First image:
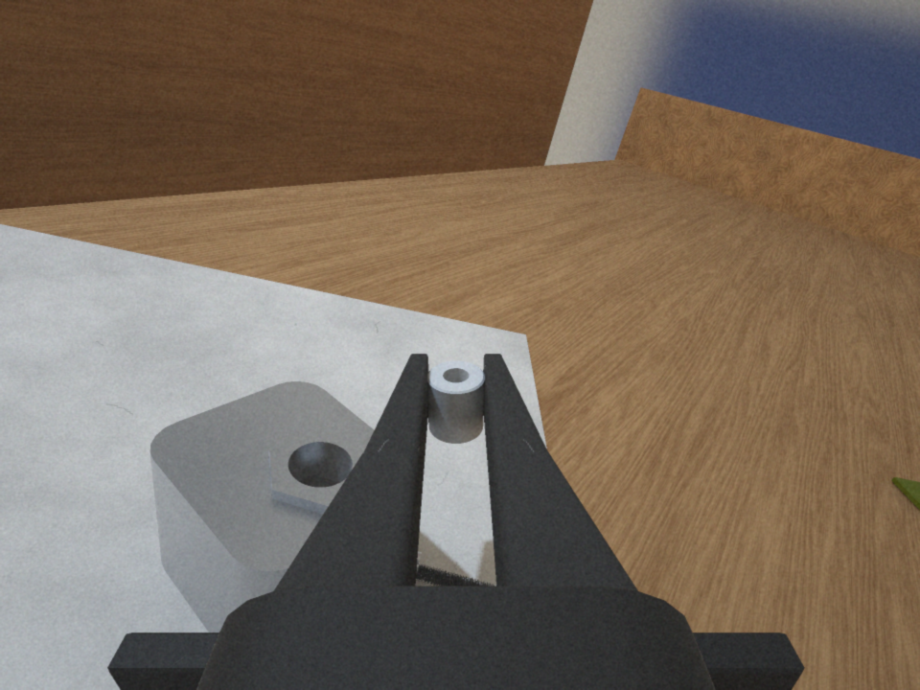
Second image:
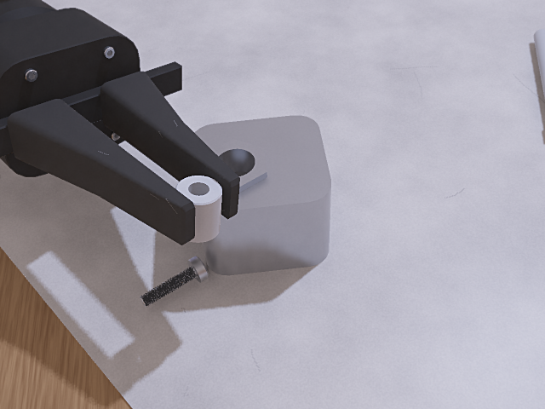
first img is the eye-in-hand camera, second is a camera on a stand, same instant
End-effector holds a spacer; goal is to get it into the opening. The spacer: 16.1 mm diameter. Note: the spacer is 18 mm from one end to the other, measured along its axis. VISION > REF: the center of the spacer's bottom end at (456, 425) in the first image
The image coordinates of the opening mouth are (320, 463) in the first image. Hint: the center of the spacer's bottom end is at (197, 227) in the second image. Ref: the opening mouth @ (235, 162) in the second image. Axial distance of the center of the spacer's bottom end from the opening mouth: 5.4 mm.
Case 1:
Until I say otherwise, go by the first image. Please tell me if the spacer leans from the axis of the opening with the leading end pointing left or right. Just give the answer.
Right

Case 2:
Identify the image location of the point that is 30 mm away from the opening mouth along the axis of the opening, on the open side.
(332, 370)

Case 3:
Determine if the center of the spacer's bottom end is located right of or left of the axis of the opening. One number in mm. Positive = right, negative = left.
34

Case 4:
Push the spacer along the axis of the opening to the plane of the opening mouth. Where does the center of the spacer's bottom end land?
(452, 439)

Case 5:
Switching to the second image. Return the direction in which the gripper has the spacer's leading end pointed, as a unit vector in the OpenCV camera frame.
[-0.10, 0.76, 0.64]

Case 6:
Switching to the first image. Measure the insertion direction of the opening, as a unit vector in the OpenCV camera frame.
[-0.22, 0.84, 0.49]

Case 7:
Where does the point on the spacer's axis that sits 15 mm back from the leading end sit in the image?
(456, 383)

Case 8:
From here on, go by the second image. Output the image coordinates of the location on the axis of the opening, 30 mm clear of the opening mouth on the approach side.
(227, 105)

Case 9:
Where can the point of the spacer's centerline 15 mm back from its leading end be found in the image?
(198, 195)

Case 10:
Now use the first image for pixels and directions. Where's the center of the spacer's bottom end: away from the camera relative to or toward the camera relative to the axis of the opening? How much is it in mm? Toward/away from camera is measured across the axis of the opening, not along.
Away, 20 mm

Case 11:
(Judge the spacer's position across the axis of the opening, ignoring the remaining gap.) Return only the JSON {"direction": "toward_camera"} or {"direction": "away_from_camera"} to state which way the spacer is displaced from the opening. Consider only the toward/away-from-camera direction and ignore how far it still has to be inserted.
{"direction": "away_from_camera"}

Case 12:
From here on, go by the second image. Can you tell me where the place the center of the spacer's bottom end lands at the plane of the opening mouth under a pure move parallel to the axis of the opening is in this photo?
(200, 236)

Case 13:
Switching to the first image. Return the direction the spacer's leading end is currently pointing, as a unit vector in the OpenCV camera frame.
[0.00, 0.86, 0.51]
